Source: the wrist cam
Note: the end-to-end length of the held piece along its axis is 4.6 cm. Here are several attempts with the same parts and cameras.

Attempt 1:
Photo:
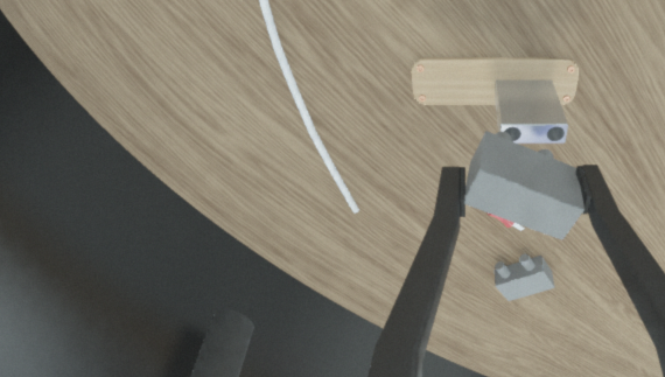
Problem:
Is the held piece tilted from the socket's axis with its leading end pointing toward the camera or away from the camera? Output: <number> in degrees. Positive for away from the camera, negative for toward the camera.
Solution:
10
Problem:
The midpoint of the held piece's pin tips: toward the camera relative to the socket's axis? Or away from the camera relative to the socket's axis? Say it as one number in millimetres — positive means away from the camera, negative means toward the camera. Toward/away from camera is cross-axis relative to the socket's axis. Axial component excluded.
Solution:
-2
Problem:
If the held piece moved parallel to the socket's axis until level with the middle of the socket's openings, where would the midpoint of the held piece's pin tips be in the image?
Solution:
[520, 133]

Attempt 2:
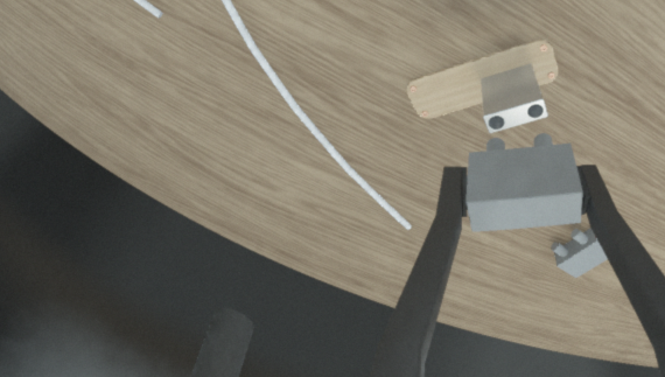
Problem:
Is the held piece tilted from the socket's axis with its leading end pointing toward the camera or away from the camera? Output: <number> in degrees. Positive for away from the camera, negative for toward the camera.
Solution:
0
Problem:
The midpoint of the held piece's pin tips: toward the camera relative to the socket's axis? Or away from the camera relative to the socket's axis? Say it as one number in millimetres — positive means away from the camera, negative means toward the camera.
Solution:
-7
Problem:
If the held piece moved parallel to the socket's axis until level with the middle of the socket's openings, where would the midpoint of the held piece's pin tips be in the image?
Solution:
[512, 106]

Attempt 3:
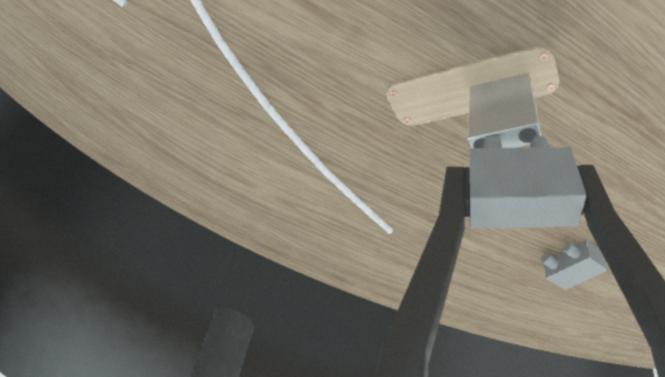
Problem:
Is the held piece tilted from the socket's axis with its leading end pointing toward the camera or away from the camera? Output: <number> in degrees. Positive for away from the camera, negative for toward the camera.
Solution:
4
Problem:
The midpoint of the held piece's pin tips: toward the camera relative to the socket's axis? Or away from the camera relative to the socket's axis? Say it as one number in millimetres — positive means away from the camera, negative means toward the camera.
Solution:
1
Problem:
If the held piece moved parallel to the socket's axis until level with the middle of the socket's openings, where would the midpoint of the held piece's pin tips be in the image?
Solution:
[515, 141]

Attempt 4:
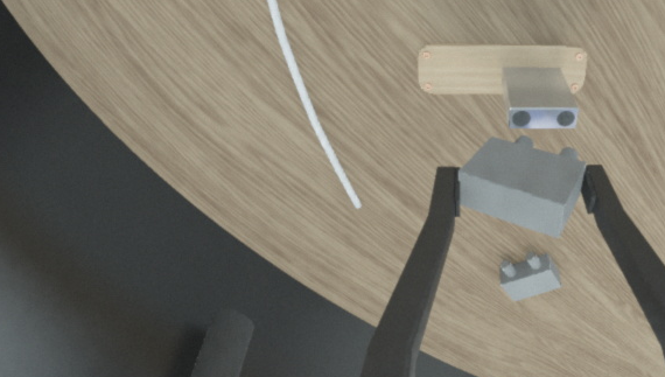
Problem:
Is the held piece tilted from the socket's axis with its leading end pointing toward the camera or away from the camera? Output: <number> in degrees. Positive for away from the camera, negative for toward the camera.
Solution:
14
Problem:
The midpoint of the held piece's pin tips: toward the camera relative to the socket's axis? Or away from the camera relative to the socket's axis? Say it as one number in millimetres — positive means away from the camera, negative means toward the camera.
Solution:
8
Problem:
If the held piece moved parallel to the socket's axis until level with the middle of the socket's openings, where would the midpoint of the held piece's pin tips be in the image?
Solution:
[542, 132]

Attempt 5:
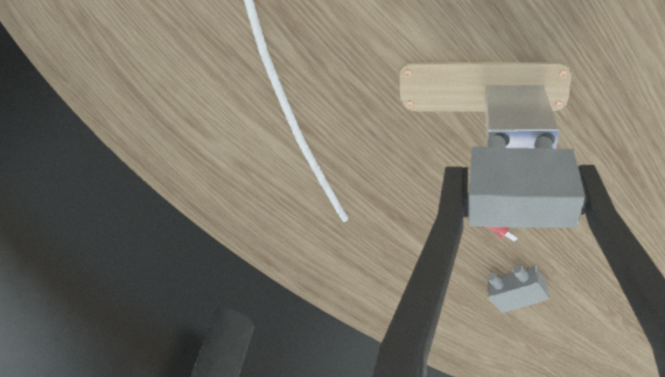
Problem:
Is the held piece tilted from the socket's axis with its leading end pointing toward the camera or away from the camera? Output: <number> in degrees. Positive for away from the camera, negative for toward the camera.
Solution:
1
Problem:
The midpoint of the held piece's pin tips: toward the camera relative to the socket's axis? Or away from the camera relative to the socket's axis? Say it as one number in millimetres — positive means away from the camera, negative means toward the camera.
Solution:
-2
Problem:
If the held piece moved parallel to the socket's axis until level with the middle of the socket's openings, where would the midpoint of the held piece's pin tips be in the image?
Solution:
[518, 138]

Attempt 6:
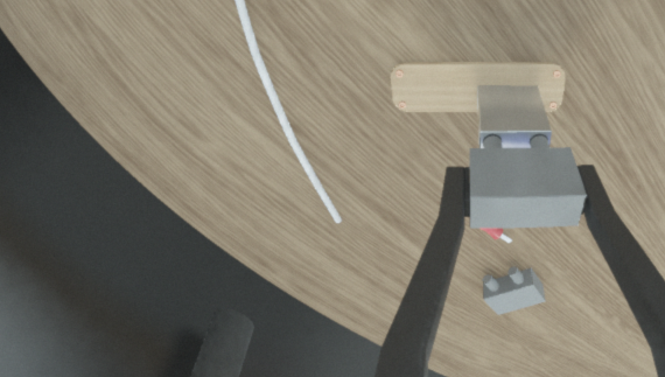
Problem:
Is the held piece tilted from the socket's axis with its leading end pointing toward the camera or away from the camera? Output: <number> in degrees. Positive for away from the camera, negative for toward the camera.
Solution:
0
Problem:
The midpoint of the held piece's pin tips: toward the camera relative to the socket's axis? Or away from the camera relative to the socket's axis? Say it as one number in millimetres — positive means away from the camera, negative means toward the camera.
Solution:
0
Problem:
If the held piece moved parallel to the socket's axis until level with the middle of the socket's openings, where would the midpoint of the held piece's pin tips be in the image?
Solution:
[515, 141]

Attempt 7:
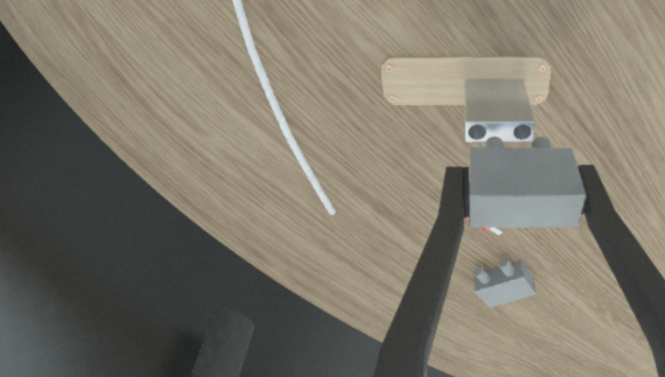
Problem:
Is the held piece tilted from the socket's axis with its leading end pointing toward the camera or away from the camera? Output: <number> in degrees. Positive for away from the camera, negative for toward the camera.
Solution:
1
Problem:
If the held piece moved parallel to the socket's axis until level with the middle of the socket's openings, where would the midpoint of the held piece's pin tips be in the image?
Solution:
[515, 132]

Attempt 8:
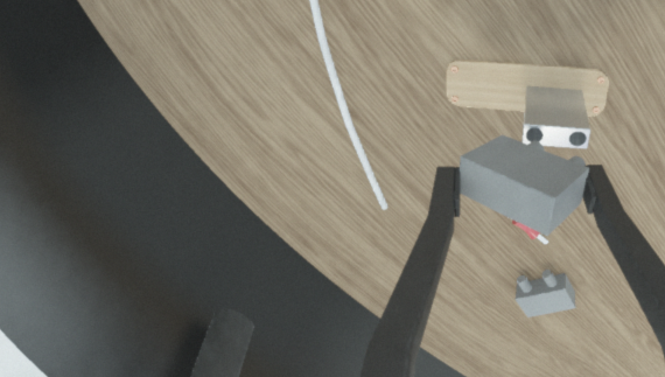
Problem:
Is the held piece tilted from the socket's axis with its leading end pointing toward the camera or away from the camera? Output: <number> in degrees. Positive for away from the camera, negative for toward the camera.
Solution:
15
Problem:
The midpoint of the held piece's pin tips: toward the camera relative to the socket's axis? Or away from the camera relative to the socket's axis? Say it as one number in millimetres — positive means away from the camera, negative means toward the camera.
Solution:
0
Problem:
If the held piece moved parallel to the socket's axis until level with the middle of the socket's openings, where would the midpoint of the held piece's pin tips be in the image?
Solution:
[556, 137]
